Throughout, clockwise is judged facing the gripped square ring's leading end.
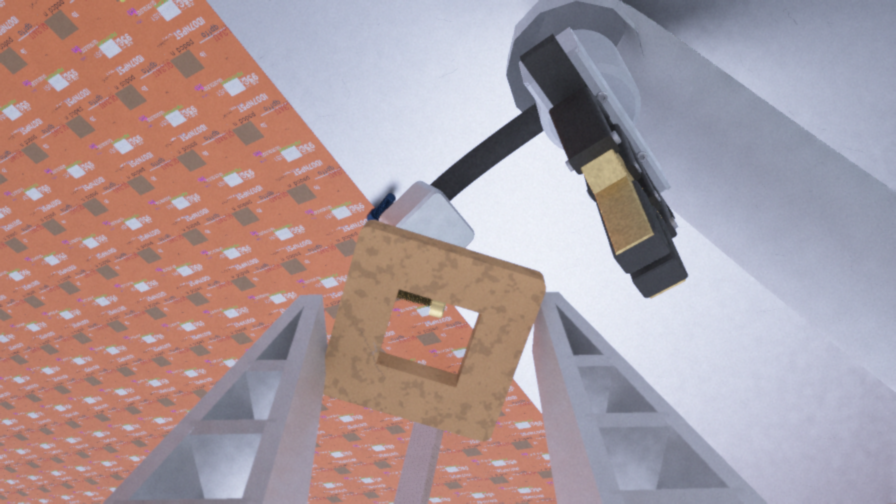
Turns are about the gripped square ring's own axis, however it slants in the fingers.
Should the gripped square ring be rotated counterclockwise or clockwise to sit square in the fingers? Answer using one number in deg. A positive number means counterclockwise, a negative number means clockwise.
-17
